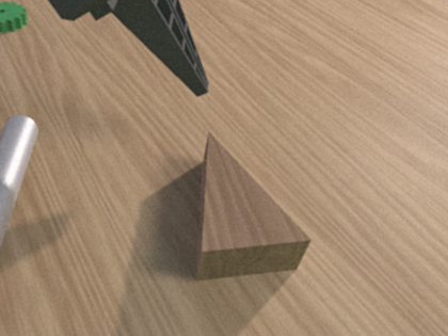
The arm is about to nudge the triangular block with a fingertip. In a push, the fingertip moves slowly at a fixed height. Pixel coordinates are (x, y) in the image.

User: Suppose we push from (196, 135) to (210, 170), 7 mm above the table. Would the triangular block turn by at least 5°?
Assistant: No

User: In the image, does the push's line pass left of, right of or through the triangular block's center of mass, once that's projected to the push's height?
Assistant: Through it

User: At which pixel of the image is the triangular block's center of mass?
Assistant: (233, 216)
